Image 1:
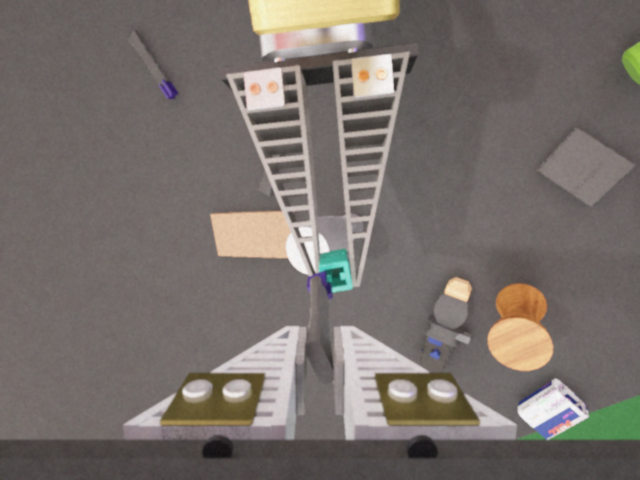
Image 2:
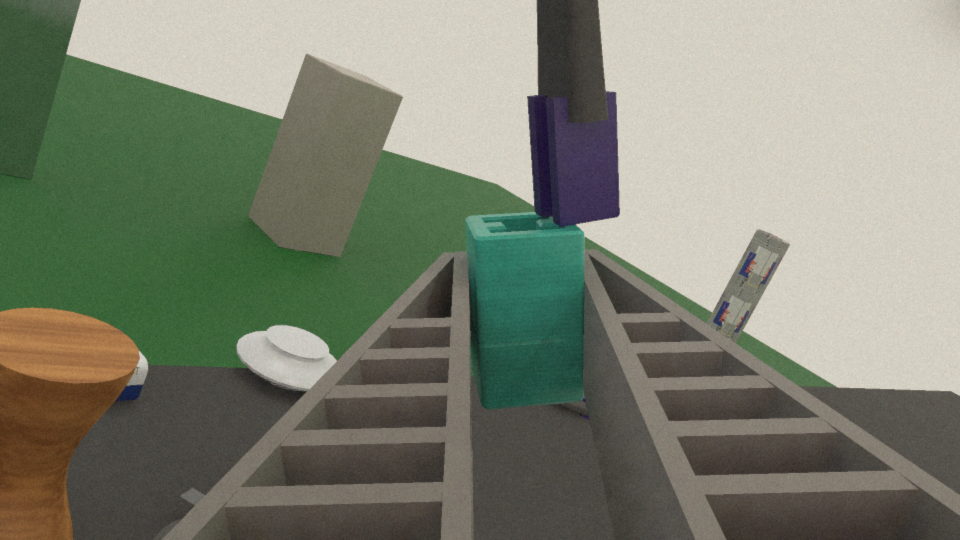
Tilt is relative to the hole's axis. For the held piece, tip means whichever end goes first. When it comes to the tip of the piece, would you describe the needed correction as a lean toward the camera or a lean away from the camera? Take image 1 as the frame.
Toward
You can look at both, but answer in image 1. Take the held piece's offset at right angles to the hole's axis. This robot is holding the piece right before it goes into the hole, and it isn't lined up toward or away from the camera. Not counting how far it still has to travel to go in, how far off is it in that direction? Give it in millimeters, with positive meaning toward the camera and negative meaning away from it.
-2.2 mm
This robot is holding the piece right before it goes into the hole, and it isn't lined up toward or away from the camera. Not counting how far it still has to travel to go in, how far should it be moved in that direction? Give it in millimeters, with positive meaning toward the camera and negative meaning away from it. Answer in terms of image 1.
+2.2 mm
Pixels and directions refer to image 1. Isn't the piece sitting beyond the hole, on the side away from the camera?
Yes
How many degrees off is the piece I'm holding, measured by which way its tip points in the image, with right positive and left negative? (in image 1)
-3°
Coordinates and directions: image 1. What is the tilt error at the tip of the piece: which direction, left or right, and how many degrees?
Left, 3°
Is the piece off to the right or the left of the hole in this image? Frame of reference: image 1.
The left
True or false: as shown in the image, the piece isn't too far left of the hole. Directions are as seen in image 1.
False
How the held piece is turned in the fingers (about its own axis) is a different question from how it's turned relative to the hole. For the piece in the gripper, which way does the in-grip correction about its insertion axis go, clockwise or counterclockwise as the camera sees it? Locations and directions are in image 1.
clockwise
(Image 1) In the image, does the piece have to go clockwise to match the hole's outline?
Yes.
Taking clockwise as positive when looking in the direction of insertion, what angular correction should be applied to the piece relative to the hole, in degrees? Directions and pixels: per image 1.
12°
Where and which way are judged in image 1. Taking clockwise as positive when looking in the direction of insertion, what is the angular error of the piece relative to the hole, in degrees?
-12°
